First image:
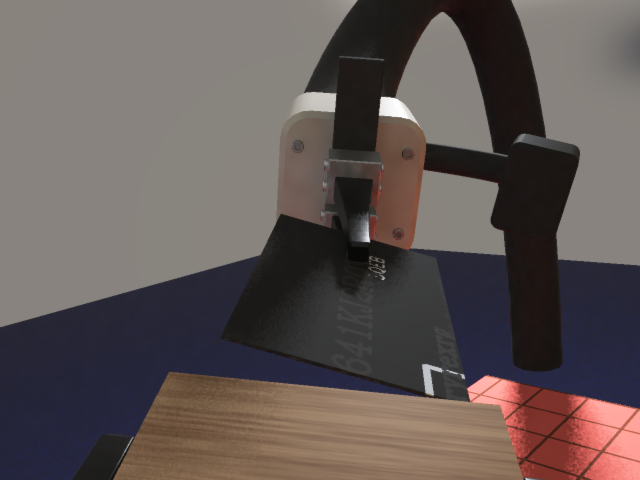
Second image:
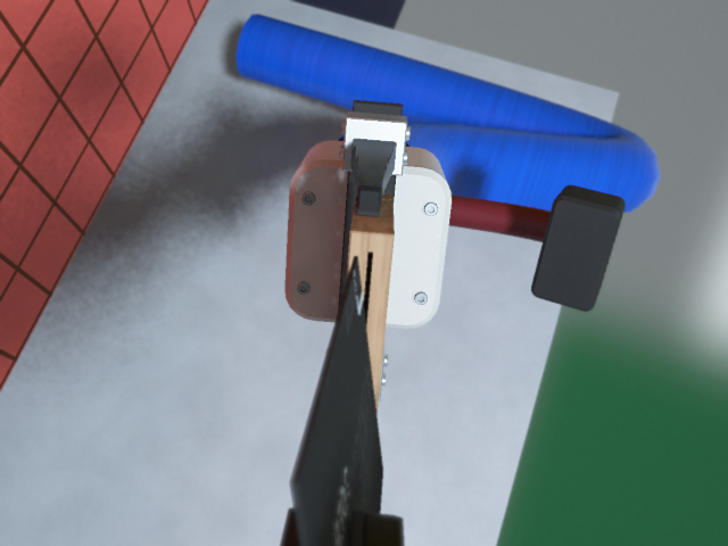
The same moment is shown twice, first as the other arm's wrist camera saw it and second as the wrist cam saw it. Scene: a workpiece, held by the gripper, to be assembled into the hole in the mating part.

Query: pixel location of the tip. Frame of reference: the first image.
(346, 372)
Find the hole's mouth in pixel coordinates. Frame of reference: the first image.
(331, 409)
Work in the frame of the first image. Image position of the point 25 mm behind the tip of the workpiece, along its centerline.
(350, 318)
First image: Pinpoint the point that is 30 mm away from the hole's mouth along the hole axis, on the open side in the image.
(338, 331)
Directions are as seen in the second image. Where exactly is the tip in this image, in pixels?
(369, 368)
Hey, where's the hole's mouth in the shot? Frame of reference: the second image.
(361, 358)
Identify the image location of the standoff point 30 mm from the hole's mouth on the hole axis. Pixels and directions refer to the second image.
(356, 421)
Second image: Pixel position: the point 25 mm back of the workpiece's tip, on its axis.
(362, 422)
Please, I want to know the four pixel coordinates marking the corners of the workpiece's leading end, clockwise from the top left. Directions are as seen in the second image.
(354, 261), (358, 261), (383, 465), (379, 465)
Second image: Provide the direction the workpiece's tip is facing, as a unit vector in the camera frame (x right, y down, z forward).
[0.06, -0.30, 0.95]
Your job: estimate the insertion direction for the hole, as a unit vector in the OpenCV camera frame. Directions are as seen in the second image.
[0.03, -0.32, 0.95]
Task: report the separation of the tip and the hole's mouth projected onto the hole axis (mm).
9.9 mm
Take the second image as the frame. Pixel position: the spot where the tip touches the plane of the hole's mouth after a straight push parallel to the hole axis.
(370, 349)
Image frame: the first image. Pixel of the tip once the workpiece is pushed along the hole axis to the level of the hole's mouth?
(344, 401)
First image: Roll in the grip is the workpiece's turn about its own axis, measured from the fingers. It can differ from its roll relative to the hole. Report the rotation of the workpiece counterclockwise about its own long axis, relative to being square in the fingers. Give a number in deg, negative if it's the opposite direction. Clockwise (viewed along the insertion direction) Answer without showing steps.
11
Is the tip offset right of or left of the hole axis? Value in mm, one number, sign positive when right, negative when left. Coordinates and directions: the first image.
2.5
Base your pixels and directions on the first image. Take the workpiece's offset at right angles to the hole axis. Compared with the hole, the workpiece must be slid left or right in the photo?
Left
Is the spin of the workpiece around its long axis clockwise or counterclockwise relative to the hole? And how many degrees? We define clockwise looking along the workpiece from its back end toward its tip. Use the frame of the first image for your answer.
counterclockwise, 11°
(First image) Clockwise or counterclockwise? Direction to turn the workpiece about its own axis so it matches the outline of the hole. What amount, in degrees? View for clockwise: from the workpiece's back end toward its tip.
clockwise, 11°
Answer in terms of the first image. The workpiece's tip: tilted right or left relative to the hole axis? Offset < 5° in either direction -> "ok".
ok
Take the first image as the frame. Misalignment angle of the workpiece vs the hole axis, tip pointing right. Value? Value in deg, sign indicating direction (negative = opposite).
-1
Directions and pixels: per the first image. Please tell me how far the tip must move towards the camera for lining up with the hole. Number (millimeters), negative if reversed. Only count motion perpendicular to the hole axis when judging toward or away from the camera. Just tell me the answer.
-1.9
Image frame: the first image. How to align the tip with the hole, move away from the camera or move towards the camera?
away
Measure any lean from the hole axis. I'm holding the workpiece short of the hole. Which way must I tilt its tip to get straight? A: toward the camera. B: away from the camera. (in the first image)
B
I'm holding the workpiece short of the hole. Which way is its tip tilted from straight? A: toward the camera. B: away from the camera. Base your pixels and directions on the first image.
A
